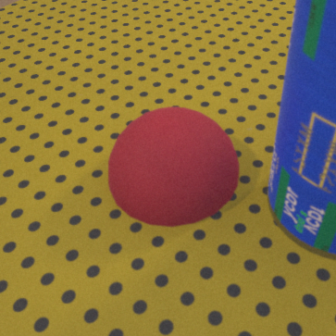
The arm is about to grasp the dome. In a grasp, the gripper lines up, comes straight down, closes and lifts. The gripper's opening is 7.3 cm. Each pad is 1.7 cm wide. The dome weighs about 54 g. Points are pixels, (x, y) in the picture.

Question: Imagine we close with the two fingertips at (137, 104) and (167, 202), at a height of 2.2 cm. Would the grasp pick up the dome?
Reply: No
